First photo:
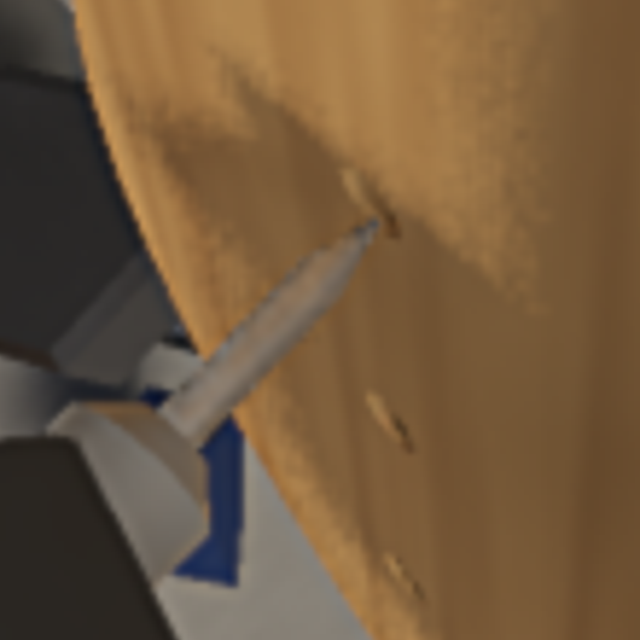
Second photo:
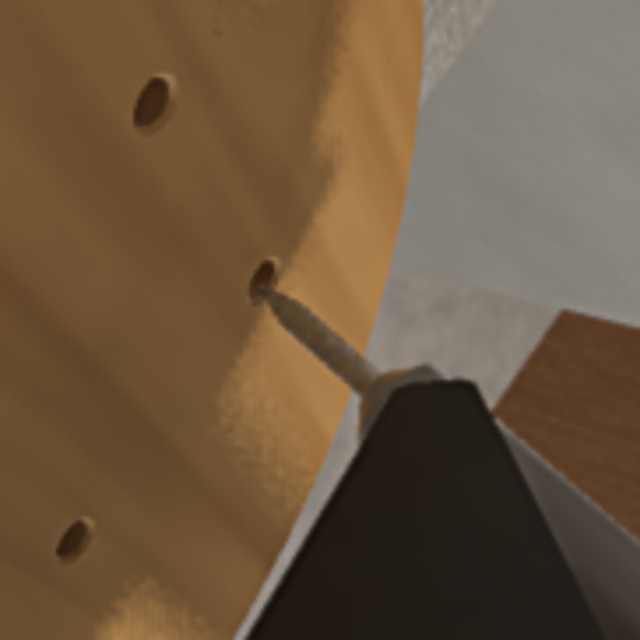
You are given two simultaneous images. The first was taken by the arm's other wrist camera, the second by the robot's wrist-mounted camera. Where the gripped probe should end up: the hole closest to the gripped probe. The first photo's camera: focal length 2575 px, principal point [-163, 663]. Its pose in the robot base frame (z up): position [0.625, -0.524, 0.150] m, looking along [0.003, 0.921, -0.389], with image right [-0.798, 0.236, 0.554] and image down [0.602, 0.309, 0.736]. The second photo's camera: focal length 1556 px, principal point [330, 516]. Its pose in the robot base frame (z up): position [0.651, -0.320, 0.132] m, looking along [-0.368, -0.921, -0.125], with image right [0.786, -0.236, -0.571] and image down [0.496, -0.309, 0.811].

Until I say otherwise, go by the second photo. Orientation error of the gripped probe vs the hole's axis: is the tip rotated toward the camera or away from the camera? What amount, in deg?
Away, 2 degrees
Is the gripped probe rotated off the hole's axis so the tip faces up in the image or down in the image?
Up
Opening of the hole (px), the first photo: [370, 201]
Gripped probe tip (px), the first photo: [377, 219]
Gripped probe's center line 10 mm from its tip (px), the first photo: [220, 384]
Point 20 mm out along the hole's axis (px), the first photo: [0, 480]
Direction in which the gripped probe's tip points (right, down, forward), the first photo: [0.69, -0.72, 0.08]
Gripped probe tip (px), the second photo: [259, 286]
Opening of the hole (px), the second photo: [264, 281]
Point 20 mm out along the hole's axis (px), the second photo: [480, 405]
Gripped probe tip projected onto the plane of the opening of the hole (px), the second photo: [258, 285]
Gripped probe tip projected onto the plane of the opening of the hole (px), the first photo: [380, 216]
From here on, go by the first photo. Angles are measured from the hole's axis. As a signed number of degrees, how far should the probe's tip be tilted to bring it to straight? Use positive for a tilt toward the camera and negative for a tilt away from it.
+5°
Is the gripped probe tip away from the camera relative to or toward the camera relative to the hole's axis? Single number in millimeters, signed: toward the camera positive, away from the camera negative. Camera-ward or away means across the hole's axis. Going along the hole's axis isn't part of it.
-0.2
